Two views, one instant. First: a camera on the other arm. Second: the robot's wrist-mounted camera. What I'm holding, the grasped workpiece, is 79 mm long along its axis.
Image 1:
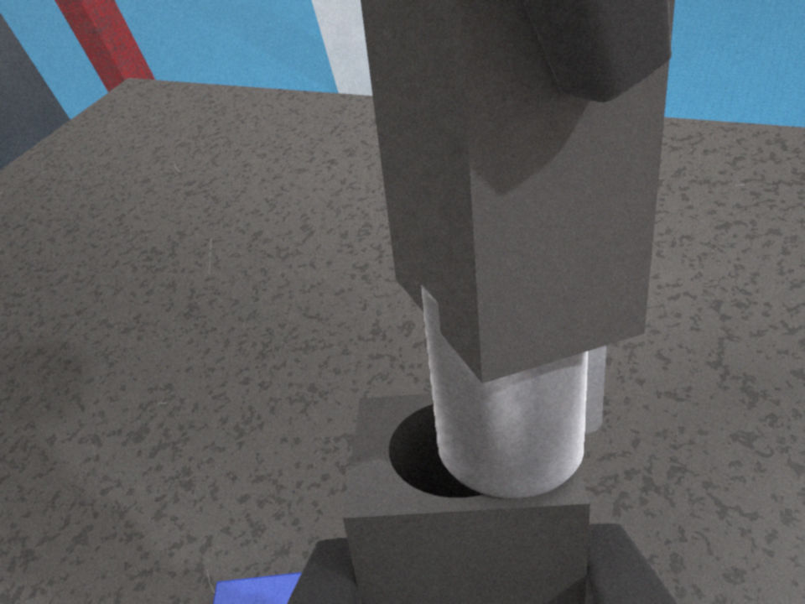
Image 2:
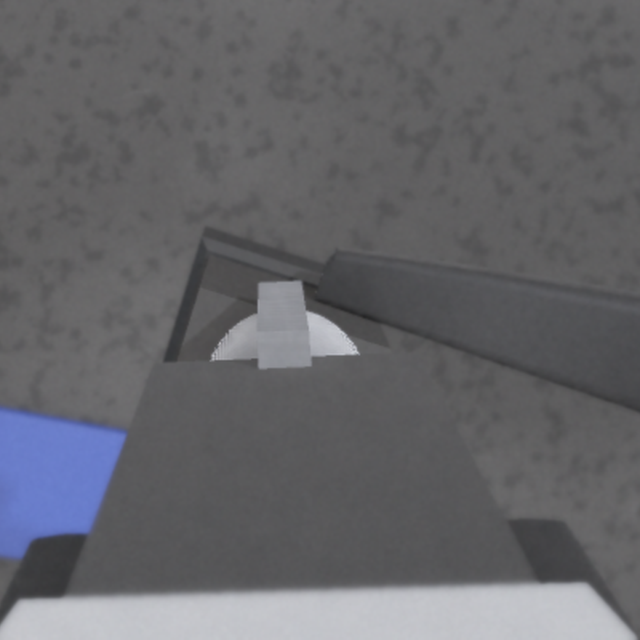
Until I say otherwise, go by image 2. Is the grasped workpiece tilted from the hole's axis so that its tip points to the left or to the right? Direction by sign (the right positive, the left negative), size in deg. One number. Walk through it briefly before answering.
Tip at (286, 387)
30 mm back along its center line: (294, 516)
If it were straight, that would be at (294, 516)
The difference has a component of 0.0 px to the left
At about 15.26 px/mm, that's 0.0 / 15.26 = 0.0 mm
Its tail end leans asin(0.0 / 30) = 0° that way
Final answer: 0
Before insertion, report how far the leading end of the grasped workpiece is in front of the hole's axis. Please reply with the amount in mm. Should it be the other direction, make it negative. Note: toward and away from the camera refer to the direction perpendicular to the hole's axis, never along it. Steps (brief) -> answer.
Image 2: tip at (286, 387), hole at (258, 438)
Image 1: tip at (509, 446), hole at (458, 443)
Let g be the gap along the axis, d the offset away from image 2's camera, and s the offset to the right in image 2
s ≈ 2.7 mm
In image 2 it looks -4.5 mm out along the axis: 0.31 g + 0.95 d - 0.04 s = -4.5
In image 1 it looks -0.6 mm out along the axis: 0.75 g - 0.21 d - 0.63 s = -0.6
Solving: g = 0.2 mm, d = -4.7 mm
Final answer: 4.7
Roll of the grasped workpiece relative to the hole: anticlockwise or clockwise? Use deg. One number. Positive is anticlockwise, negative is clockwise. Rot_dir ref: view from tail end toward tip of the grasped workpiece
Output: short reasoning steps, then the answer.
Across its tip, its midline runs from (209, 391) to (363, 384)
Matched to the hole, that would run from (213, 364) to (360, 412)
So it's rolled about 21° anticlockwise
Final answer: 21
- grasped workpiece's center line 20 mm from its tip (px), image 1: (503, 275)
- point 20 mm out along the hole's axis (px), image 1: (444, 277)
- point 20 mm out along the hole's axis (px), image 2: (255, 525)
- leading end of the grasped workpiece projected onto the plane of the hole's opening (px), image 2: (286, 387)
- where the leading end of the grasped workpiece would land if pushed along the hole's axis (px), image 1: (509, 447)
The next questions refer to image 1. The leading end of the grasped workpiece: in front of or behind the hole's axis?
in front
